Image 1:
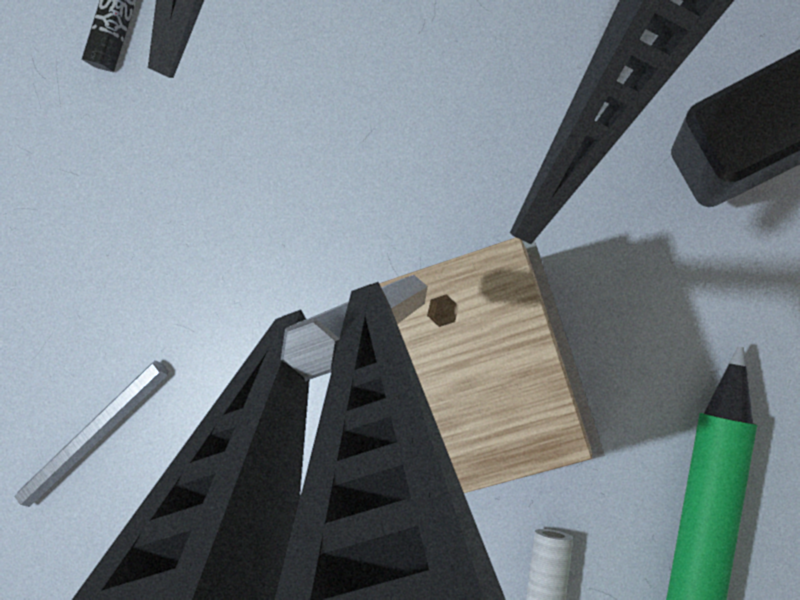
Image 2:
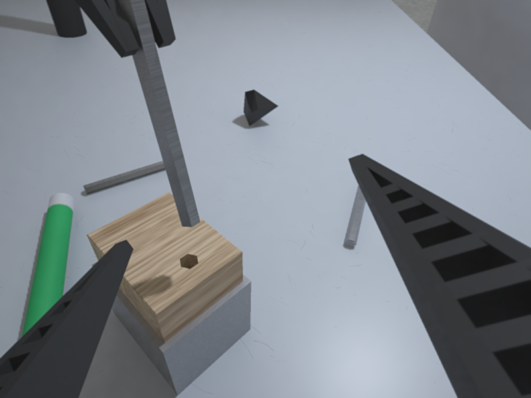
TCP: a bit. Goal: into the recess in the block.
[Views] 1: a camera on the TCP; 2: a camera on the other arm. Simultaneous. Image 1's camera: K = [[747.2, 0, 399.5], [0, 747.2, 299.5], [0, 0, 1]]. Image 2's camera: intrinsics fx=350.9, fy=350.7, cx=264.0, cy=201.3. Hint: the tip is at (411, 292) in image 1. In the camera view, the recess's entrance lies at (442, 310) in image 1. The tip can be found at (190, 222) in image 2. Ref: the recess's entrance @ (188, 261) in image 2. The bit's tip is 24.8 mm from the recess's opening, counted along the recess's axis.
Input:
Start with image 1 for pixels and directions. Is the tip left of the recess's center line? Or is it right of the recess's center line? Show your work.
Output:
Tip at (411, 292), recess at (442, 310)
Gap along the axis ≈ 24.8 mm
Pushed straight in, it lands at (432, 300)
Its miss has a component of 10.2 px left
Scale that way ≈ 3.89 px/mm
Offset = 10.2 / 3.89 = 2.6 mm
Answer: left

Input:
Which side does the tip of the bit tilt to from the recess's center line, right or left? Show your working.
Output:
Tip at (411, 292)
50 mm back along its center line: (359, 321)
If it were straight, that would be at (342, 264)
The difference has a component of 16.4 px right
At about 6.14 px/mm, that's 16.4 / 6.14 = 2.7 mm
Its back end leans asin(2.7 / 50) = 3° that way, so its tip points left
Answer: left

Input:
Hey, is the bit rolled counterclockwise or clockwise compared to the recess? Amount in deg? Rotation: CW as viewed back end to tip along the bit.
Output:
1 degree counterclockwise

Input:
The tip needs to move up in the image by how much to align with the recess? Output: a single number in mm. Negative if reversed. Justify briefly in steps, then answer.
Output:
Tip at (411, 292), recess at (442, 310)
Gap along the axis ≈ 24.8 mm
Pushed straight in, it lands at (432, 300)
Its miss has a component of 10.5 px up in the image
Scale that way ≈ 3.94 px/mm
Offset = 10.5 / 3.94 = 2.7 mm
Answer: -2.7

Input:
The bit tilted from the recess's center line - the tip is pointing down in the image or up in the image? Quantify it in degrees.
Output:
10 degrees up

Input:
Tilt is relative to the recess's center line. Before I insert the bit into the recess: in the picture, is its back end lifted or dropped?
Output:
Dropped
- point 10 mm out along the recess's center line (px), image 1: (435, 308)
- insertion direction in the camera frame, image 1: [0.23, 0.07, 0.97]
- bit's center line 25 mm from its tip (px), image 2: (175, 164)
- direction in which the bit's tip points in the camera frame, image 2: [0.10, 0.82, 0.56]
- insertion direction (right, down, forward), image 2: [-0.04, 0.75, 0.66]
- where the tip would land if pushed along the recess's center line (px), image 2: (196, 263)

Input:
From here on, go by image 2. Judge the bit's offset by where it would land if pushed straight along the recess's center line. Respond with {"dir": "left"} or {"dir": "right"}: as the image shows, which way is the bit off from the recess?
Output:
{"dir": "right"}

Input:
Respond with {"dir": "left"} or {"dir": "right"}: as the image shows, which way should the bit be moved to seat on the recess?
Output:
{"dir": "left"}
